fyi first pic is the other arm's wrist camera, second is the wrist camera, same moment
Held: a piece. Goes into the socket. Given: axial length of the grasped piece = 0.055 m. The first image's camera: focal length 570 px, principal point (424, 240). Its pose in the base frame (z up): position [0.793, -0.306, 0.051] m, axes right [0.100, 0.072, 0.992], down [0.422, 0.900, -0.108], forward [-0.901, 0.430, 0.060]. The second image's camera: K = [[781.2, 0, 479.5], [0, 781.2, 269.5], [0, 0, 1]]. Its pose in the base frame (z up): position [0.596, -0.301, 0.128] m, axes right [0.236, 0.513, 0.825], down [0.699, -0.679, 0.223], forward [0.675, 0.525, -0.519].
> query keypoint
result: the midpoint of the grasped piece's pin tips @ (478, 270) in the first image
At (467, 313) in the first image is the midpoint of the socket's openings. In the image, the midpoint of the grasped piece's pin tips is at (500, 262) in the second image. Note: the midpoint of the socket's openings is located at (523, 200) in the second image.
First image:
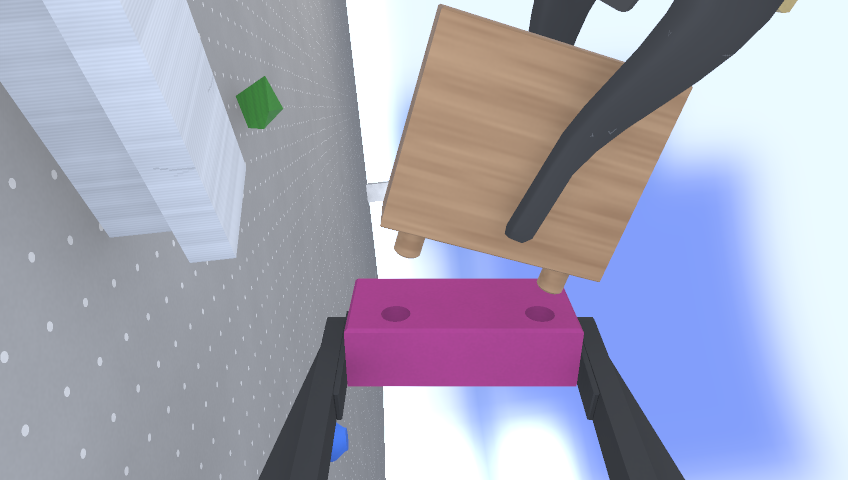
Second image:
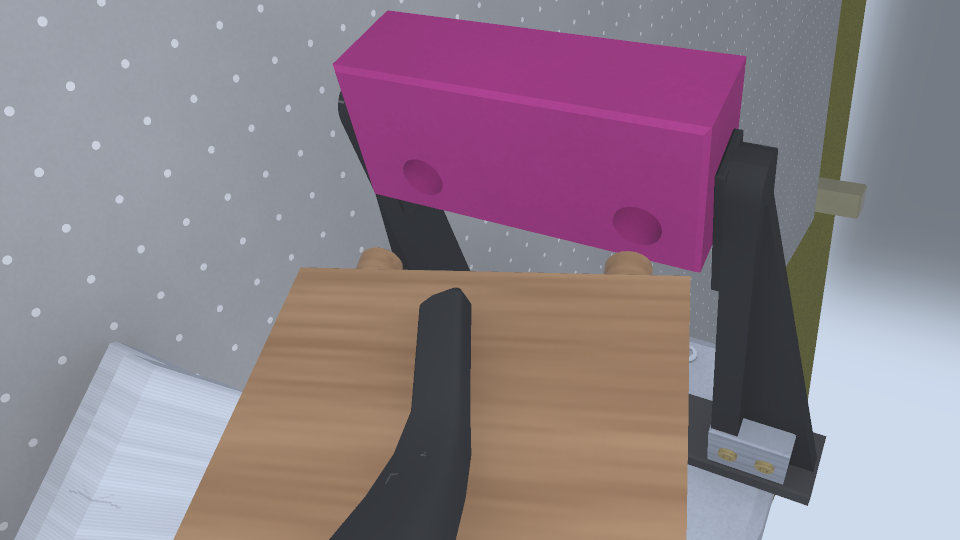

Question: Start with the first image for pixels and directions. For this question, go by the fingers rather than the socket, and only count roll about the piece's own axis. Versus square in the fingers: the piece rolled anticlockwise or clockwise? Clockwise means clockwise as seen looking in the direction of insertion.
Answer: clockwise
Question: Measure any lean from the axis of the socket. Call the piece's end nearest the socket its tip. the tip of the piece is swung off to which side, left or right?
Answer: left
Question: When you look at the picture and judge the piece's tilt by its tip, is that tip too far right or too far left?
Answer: The tip is too far left.
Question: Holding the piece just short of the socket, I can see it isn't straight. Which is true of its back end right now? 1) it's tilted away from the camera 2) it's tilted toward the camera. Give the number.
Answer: 1
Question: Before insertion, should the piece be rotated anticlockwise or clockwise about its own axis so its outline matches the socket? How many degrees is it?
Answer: clockwise, 1 degree
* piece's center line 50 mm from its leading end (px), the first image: (555, 66)
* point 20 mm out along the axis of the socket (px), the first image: (470, 242)
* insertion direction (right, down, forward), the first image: [0.00, 0.91, 0.42]
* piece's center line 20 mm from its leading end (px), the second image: (474, 375)
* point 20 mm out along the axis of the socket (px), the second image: (463, 292)
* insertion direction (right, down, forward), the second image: [0.45, -0.69, 0.56]
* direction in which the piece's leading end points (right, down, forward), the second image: [0.19, -0.73, 0.66]
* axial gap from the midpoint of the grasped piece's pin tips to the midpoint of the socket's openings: 12.6 mm
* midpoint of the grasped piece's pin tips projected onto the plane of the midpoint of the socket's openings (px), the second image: (536, 205)
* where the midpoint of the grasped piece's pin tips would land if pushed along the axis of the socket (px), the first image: (476, 314)
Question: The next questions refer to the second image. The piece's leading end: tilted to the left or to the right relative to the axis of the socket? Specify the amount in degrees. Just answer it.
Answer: left, 14 degrees
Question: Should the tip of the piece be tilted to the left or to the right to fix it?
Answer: The tip should be tilted to the right.
